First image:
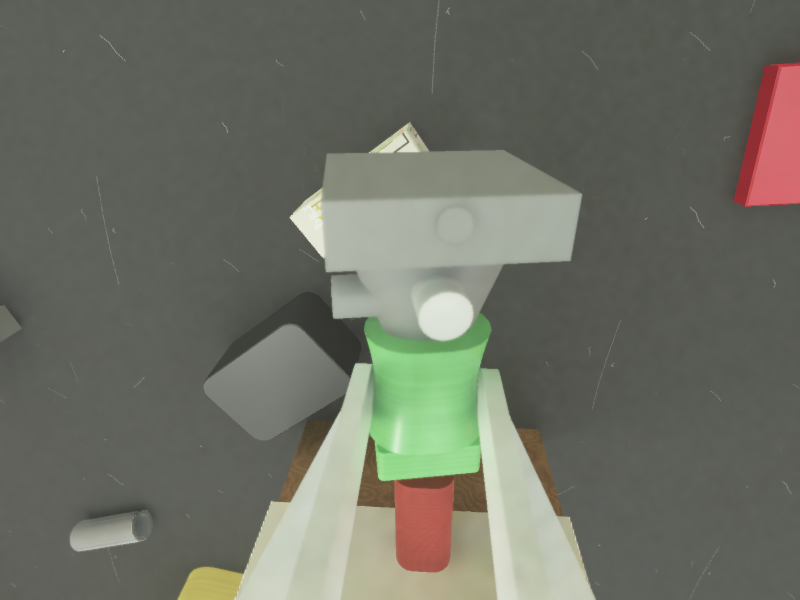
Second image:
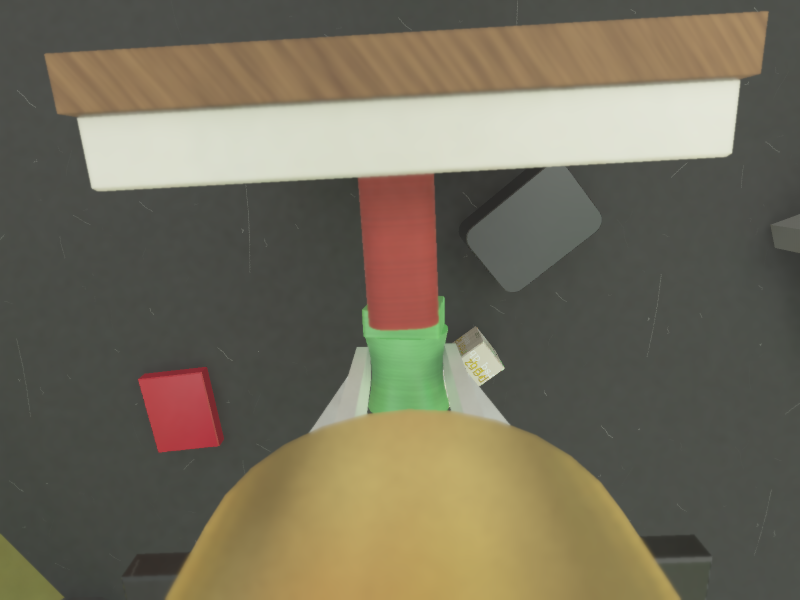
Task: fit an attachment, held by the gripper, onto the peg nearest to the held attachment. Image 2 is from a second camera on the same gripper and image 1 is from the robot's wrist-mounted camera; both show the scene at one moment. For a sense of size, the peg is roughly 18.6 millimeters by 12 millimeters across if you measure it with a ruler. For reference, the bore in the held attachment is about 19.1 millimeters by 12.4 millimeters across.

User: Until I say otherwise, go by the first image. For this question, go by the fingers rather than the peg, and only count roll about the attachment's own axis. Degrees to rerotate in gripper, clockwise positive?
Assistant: +11°
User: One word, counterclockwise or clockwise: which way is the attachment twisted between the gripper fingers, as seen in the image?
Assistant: counterclockwise
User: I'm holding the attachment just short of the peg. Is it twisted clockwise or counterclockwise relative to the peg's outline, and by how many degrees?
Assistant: Counterclockwise, 11 degrees.
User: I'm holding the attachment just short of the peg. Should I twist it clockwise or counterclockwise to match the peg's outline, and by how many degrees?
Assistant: Clockwise, 11 degrees.
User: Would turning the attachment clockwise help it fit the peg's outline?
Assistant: Yes.
